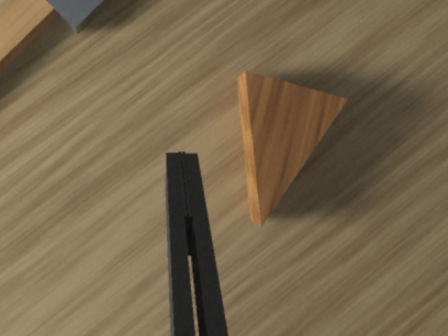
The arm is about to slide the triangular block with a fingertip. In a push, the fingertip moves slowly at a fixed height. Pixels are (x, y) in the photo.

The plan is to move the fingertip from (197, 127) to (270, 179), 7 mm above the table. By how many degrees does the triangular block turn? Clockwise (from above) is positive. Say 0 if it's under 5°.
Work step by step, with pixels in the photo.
In the photo, it goes mostly right.
The center of mass is at (278, 132).
The push's line passes below the center of mass.
Pushing right, below the center of mass, turns it counterclockwise.
Answer: -27
